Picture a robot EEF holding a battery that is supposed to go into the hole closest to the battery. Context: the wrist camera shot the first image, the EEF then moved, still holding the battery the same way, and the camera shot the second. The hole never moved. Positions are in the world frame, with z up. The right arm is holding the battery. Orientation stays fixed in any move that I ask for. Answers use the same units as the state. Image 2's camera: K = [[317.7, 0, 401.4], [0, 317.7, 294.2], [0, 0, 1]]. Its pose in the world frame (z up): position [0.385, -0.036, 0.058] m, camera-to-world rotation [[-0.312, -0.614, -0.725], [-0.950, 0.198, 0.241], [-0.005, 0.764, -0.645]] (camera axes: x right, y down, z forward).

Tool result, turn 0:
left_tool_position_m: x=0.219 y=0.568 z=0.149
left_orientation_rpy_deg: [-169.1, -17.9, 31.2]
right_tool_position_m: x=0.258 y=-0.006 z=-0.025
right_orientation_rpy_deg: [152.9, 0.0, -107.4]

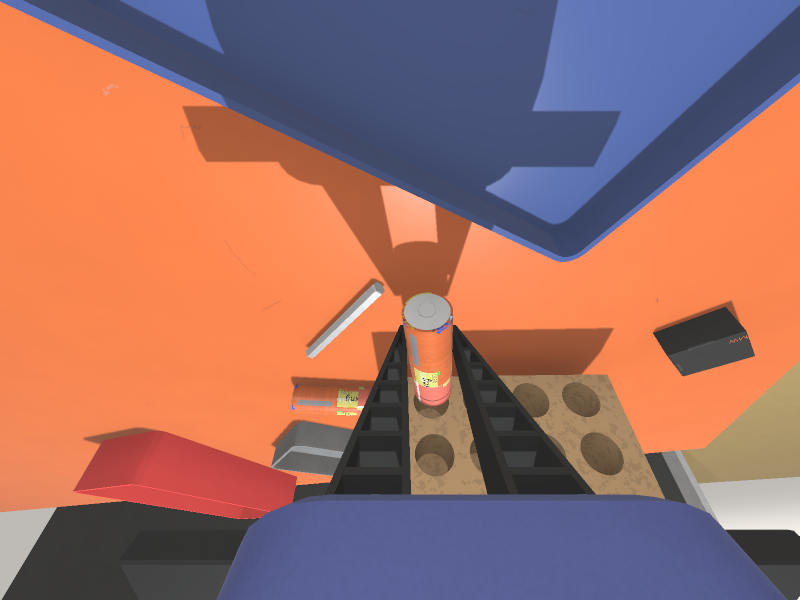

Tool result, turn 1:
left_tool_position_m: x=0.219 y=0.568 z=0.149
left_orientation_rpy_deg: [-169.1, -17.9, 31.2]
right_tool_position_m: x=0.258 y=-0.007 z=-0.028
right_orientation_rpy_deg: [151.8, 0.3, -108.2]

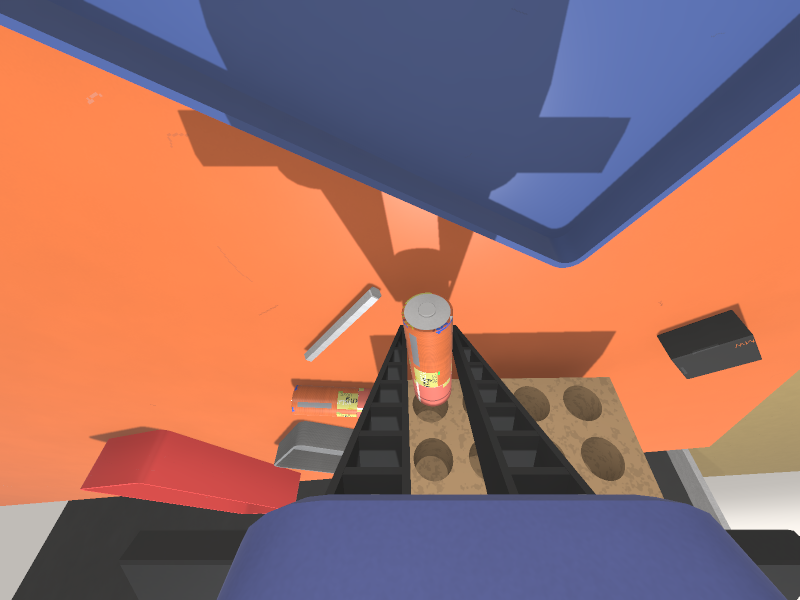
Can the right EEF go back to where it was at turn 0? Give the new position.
x=0.258 y=-0.006 z=-0.025

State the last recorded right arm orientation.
[151.8, 0.3, -108.2]
